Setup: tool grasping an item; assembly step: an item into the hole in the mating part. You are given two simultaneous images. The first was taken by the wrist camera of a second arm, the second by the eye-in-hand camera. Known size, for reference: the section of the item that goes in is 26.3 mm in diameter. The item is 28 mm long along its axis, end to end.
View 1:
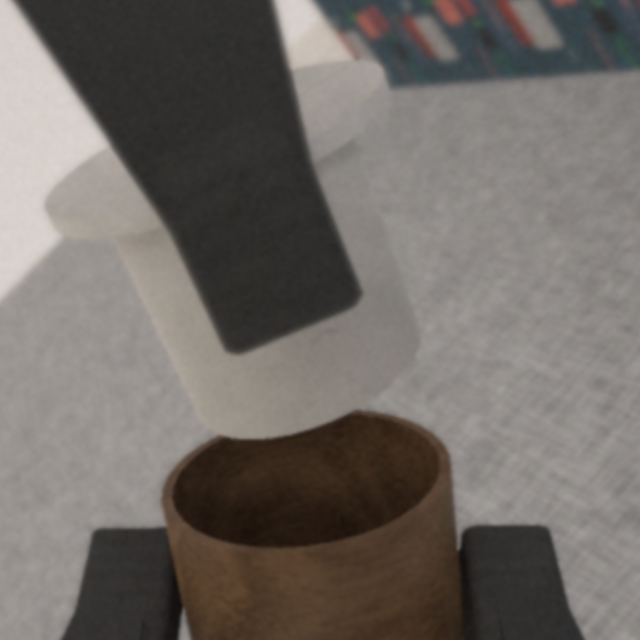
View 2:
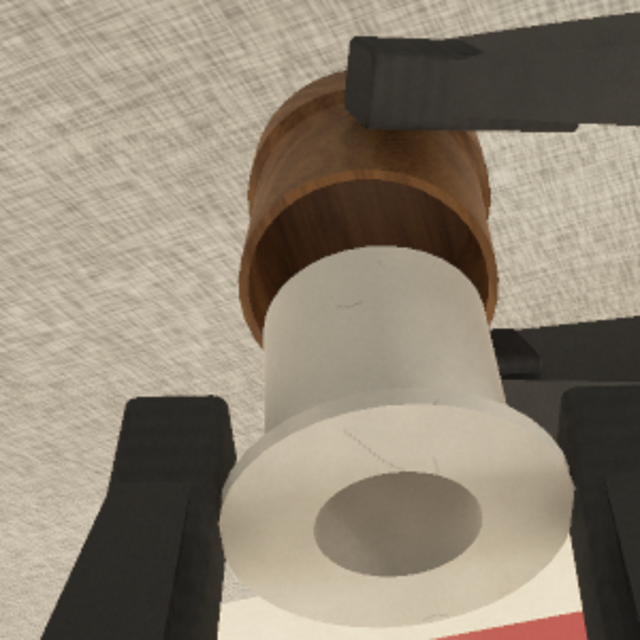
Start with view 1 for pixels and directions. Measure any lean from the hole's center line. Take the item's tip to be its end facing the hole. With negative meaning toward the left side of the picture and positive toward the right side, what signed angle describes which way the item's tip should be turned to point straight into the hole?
-13°
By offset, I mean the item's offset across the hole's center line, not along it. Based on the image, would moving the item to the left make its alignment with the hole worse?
No
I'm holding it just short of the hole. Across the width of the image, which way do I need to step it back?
To the left.
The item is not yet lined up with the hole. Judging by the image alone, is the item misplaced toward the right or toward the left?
Toward the right
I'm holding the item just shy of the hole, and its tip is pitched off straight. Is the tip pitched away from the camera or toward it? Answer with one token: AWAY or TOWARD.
AWAY
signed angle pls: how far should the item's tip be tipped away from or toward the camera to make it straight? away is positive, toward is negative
-5°
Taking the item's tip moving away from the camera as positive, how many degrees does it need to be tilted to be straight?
-5°
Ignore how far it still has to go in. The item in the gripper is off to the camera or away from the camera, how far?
To the camera, 0.8 mm.
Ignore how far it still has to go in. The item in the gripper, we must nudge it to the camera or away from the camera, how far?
Away from the camera, 0.8 mm.
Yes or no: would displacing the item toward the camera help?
No
